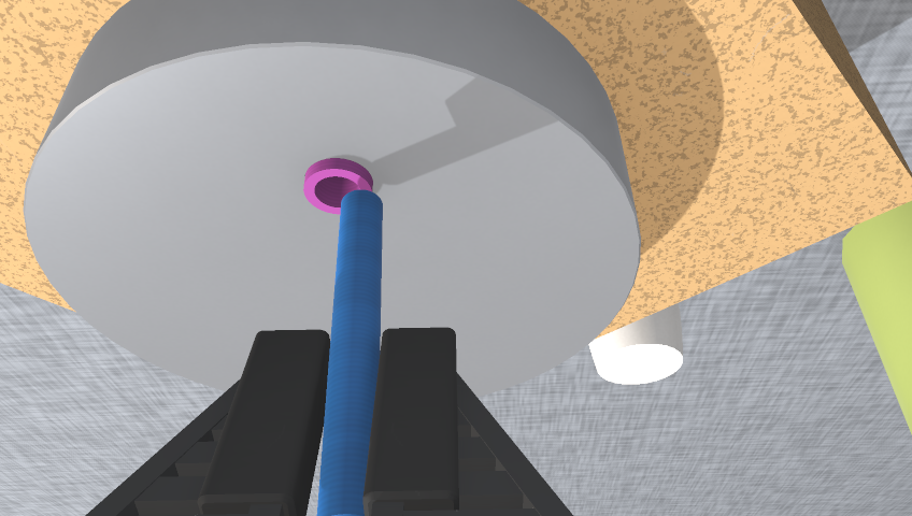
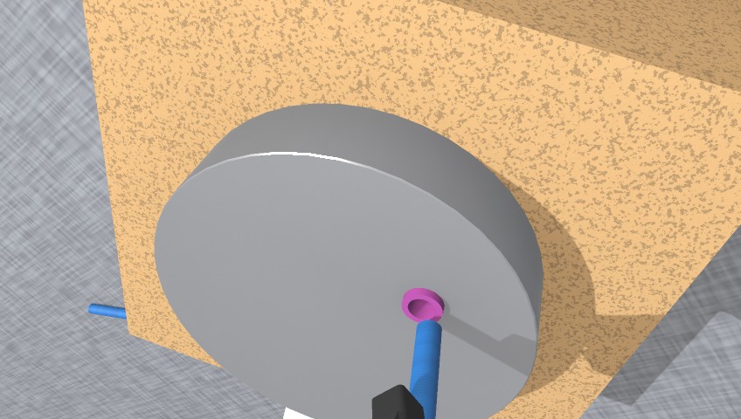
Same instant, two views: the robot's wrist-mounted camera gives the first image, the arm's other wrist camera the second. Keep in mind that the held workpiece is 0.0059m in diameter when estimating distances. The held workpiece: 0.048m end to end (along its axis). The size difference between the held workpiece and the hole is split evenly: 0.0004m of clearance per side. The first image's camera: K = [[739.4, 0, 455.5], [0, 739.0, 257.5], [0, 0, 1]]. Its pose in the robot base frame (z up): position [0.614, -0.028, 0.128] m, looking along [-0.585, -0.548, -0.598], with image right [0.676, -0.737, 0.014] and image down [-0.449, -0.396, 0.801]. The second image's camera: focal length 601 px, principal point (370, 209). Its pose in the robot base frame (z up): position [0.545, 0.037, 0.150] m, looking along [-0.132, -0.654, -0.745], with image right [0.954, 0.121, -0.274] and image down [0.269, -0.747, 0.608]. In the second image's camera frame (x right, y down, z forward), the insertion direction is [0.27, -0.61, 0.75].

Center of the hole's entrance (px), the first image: (338, 192)
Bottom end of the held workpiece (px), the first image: (362, 203)
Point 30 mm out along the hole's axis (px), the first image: (317, 380)
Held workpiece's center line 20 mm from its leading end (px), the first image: (356, 312)
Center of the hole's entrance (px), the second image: (421, 309)
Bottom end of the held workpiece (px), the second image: (429, 327)
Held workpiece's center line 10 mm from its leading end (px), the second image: (426, 362)
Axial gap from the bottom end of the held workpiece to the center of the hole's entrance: 0.0026 m
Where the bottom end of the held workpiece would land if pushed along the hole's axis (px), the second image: (431, 319)
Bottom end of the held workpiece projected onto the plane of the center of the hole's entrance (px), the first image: (363, 190)

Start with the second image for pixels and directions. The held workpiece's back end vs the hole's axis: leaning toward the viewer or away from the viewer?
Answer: Toward

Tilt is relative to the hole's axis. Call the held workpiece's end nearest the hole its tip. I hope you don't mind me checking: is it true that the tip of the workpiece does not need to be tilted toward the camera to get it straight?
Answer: No

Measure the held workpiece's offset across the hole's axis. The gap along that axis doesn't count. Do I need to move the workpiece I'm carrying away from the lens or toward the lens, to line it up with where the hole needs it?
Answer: I need to move it toward the lens.

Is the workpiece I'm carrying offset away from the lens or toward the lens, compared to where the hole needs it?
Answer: It's offset away from the lens.

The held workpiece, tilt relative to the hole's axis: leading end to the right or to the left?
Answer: Left

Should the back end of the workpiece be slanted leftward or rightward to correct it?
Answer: It should be slanted leftward.

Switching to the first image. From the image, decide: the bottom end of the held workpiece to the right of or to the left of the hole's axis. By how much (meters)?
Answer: 0.0035 m right

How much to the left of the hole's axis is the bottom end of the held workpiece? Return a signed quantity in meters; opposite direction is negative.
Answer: -0.0035
